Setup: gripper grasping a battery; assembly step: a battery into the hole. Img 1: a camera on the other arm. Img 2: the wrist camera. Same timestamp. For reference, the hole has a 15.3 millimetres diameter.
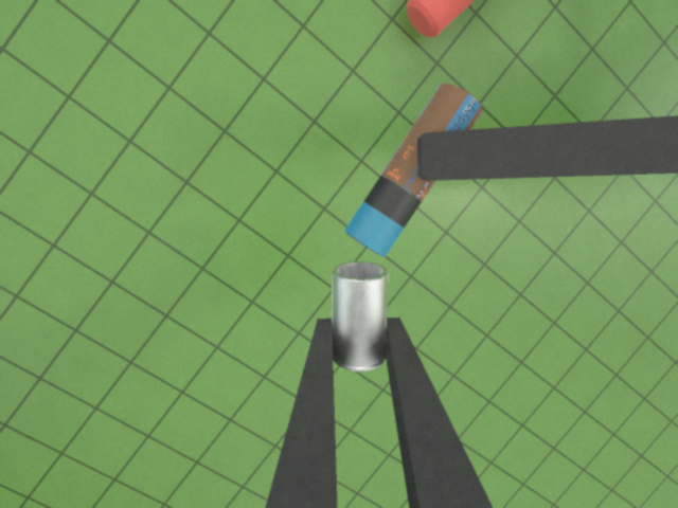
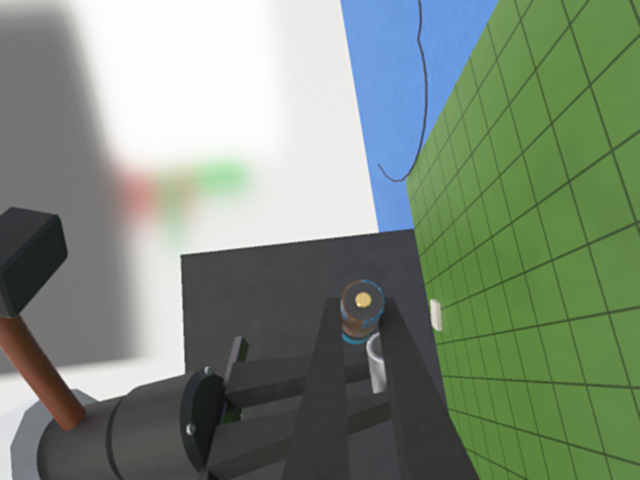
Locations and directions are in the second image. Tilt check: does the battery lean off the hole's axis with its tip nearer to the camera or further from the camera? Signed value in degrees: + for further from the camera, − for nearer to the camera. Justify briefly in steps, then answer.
If it were straight, the battery would be seen about 44° from end-on
It's seen about 11° from end-on
Its back end leans 44 - 11 = 33° nearer to the camera, so its tip points further from the camera
Answer: 33
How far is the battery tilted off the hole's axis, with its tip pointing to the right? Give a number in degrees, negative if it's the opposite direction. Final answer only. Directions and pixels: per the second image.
-6
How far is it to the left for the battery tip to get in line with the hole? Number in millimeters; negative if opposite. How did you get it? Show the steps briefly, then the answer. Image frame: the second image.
Tip at [355, 327], hole at [387, 345]
Gap along the axis ≈ 13.1 mm
Pushed straight in, it lands at [358, 347]
Its miss has a component of 29.2 px to the left
Scale that way ≈ 2.23 px/mm
Offset = 29.2 / 2.23 = 13.1 mm
Answer: -13.1
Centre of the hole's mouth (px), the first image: [359, 270]
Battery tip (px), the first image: [364, 244]
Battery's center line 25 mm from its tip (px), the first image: [411, 172]
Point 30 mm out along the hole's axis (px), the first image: [361, 179]
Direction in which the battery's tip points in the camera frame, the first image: [-0.54, 0.83, 0.12]
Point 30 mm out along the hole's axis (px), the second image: [382, 296]
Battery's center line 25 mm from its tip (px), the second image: [358, 316]
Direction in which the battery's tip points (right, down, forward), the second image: [0.03, 0.36, 0.93]
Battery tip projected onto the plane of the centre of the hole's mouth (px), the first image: [363, 285]
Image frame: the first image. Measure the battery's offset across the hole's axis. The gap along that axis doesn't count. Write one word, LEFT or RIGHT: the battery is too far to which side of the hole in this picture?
RIGHT
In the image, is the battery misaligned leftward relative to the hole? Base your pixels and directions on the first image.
No
